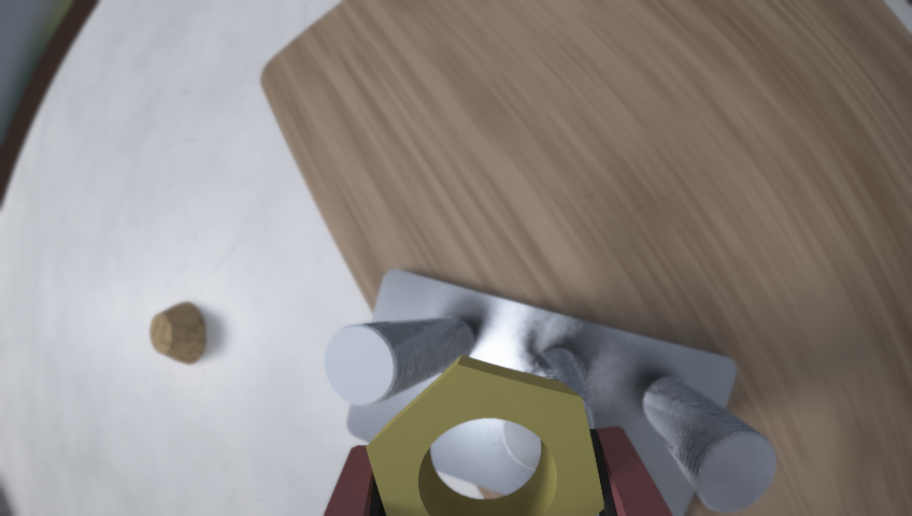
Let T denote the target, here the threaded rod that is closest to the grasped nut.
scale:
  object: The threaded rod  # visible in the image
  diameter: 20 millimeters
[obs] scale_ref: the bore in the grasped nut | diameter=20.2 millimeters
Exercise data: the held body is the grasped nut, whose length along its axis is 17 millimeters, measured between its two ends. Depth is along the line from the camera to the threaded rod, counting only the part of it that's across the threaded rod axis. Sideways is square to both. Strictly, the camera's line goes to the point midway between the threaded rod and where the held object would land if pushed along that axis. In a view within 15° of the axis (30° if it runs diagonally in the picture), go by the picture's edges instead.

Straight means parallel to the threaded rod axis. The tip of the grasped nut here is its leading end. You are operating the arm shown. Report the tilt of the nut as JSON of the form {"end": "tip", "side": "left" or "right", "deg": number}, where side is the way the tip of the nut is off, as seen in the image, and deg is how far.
{"end": "tip", "side": "left", "deg": 10.9}

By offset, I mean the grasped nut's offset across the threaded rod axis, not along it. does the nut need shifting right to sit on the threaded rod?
yes

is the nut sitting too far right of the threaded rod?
no

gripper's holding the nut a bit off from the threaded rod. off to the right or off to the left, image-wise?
to the left

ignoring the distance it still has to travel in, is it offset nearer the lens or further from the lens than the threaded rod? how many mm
further from the lens, 4 mm

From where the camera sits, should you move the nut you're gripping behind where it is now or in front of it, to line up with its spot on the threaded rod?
In front

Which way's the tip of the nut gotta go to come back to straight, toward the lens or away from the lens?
Toward
